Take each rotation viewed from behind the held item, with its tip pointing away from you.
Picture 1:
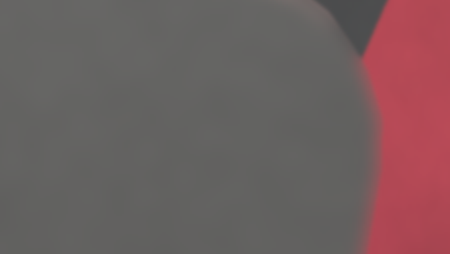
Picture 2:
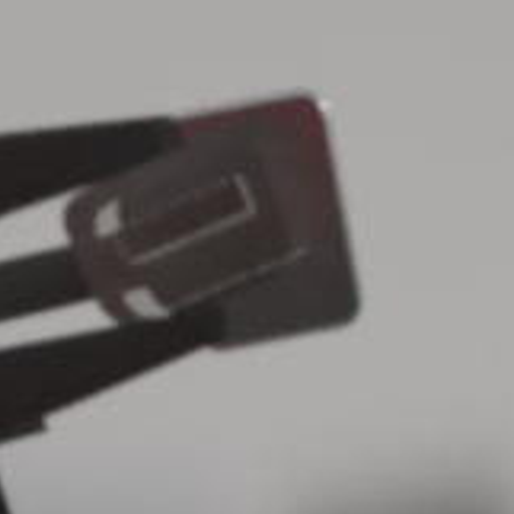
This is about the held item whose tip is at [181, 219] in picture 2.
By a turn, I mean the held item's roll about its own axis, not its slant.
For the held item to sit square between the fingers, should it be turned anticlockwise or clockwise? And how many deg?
10° anticlockwise
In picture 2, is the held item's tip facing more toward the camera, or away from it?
Toward
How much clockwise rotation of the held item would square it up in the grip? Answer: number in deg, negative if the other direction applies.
-10
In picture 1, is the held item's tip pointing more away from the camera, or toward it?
Away
